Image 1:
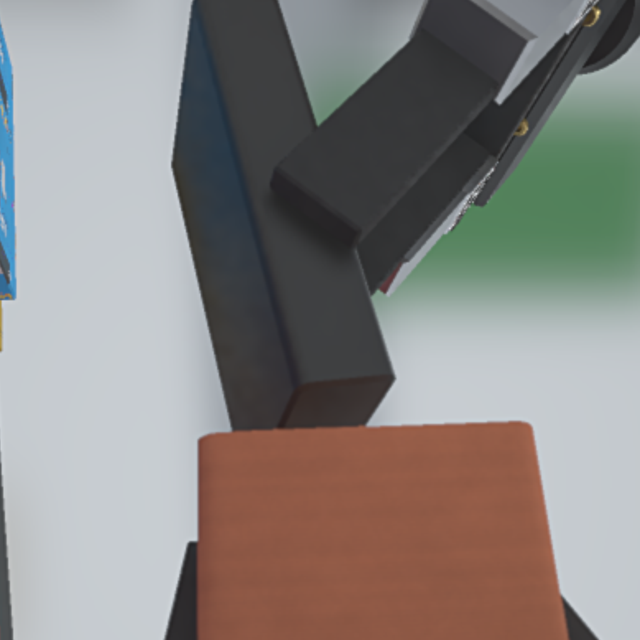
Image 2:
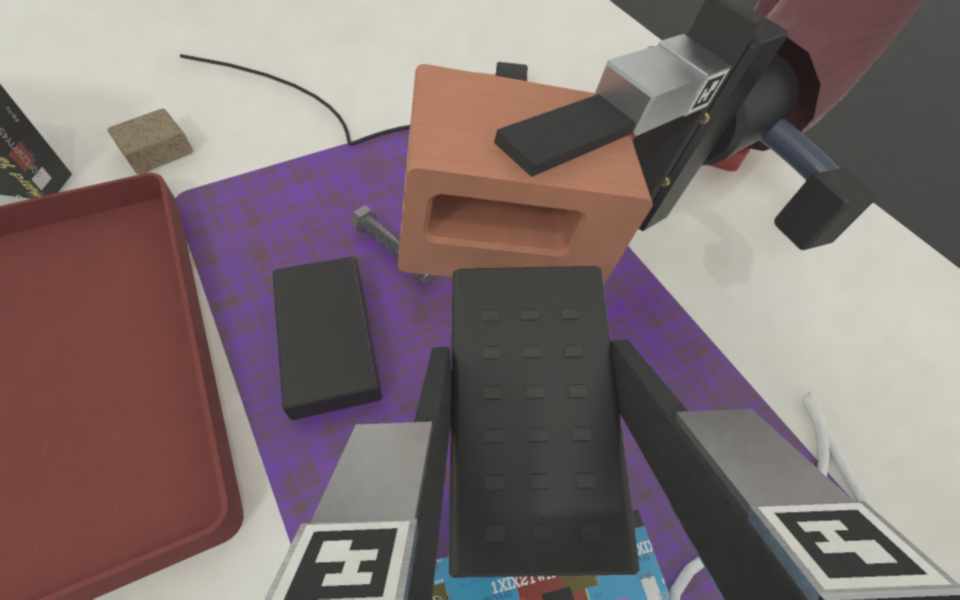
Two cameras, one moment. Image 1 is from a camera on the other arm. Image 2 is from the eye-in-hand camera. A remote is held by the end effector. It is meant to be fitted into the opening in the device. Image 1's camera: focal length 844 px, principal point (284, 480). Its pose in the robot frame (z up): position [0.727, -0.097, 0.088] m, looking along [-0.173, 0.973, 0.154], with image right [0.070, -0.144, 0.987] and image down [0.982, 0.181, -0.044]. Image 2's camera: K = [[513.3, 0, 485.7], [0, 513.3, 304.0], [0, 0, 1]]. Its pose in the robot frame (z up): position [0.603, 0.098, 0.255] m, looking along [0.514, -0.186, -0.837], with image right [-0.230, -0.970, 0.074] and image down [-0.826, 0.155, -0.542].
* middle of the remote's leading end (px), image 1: (314, 447)
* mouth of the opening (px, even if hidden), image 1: (368, 528)
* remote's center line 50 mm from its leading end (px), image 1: (255, 226)
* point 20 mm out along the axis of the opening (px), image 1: (360, 431)
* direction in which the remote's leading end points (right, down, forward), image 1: [0.23, 0.91, -0.35]
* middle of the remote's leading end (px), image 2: (525, 279)
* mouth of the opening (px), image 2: (504, 227)
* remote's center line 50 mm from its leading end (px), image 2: (534, 430)
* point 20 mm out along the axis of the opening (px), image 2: (508, 274)
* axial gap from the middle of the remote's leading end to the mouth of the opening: 13.0 mm
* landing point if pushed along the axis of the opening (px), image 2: (522, 249)
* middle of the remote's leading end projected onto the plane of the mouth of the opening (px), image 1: (318, 514)

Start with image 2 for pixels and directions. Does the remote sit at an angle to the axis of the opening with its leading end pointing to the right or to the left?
right

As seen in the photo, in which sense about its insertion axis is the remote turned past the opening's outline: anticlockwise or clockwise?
anticlockwise

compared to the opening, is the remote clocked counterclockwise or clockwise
counterclockwise

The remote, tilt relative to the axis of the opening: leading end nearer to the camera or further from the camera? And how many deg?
nearer, 10°

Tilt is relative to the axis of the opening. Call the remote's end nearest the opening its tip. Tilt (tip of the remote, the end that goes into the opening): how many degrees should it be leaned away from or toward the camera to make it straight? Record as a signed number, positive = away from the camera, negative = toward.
10°

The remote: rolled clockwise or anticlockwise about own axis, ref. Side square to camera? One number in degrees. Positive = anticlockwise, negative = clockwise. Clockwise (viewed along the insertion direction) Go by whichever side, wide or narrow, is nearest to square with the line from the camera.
-5

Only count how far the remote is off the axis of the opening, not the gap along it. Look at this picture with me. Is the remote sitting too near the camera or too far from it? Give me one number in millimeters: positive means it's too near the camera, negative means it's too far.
-11.9 mm

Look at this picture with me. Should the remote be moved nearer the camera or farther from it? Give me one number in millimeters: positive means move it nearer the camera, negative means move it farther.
+11.9 mm

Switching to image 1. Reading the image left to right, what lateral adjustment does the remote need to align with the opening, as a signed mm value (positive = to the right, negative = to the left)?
+8.9 mm

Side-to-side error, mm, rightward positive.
-8.9 mm
